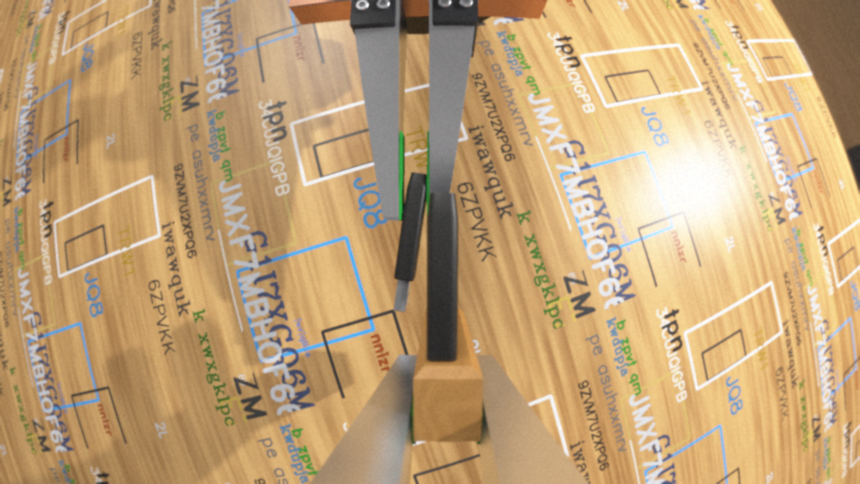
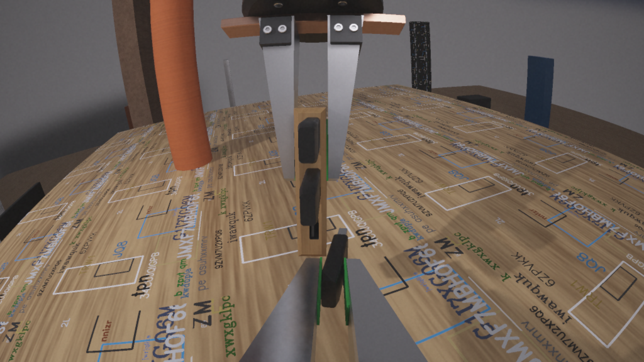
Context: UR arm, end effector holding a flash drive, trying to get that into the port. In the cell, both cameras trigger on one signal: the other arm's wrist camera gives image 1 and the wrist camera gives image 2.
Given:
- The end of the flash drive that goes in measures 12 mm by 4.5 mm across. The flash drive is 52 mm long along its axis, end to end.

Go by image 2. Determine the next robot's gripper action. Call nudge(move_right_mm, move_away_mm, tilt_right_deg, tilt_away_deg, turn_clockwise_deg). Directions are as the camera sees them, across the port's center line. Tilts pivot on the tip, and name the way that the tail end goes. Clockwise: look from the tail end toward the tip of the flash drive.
nudge(-15.7, -4.5, 8, -1, 0)
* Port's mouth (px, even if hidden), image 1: (441, 314)
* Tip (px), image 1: (400, 308)
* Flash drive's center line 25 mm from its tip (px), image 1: (409, 244)
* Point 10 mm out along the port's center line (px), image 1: (441, 288)
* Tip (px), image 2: (343, 238)
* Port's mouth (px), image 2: (314, 229)
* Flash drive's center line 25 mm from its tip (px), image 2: (337, 261)
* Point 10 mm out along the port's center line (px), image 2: (313, 236)
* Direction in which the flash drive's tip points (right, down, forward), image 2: [0.17, -0.26, 0.95]
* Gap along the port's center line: 1 mm
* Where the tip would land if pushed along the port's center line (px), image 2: (343, 237)
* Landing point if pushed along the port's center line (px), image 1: (400, 312)
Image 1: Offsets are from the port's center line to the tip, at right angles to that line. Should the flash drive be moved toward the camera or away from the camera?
toward the camera
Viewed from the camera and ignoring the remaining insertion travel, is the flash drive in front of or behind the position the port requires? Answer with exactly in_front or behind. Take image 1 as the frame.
behind
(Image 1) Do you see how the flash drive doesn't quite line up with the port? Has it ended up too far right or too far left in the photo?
It's ended up too far left.
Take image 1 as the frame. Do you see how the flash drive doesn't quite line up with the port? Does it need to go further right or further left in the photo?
It needs to go further right.
